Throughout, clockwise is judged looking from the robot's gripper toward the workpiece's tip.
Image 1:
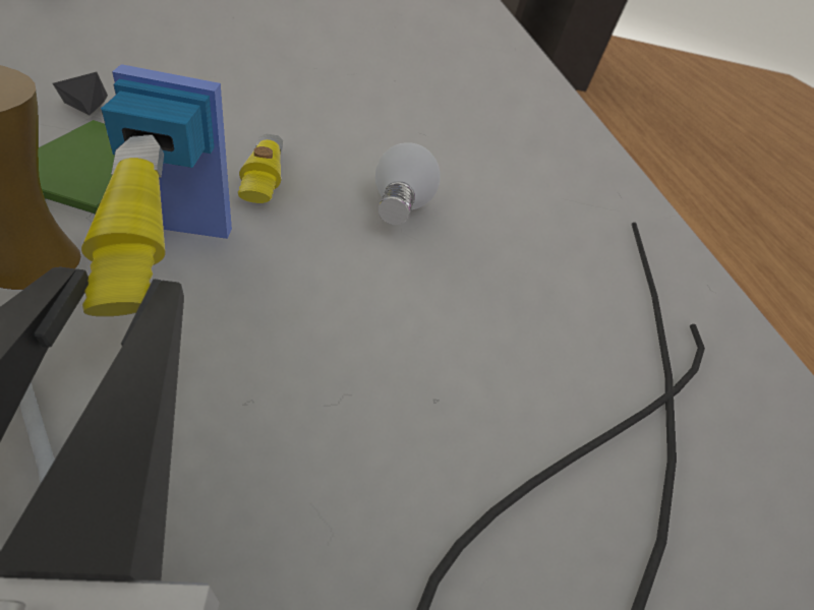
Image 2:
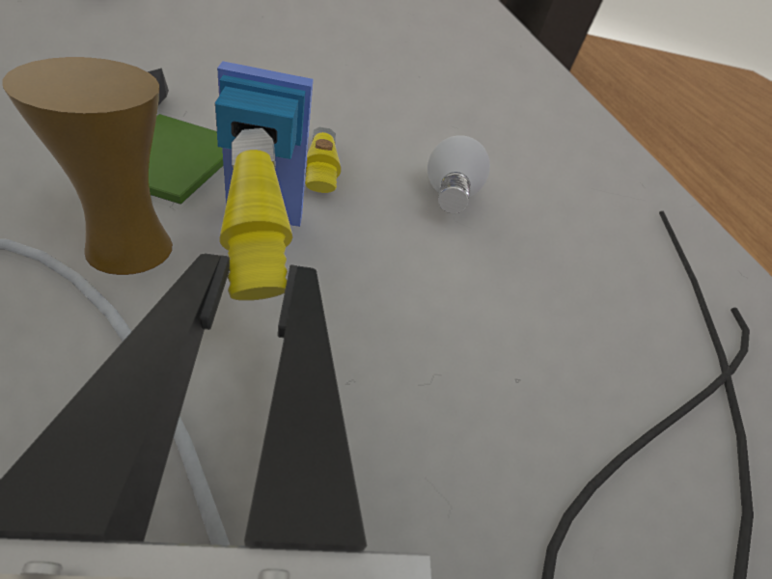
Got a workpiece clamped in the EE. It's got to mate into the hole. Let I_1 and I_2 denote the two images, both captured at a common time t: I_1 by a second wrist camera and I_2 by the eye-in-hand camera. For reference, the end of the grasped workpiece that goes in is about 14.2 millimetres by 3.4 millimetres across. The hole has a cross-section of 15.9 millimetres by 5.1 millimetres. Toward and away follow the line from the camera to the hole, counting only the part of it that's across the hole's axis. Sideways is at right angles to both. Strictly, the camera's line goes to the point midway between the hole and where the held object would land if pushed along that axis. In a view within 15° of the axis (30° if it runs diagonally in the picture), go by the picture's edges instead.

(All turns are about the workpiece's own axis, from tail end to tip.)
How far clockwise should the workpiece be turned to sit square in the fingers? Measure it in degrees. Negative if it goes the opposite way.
10
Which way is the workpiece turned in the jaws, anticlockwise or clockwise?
Anticlockwise
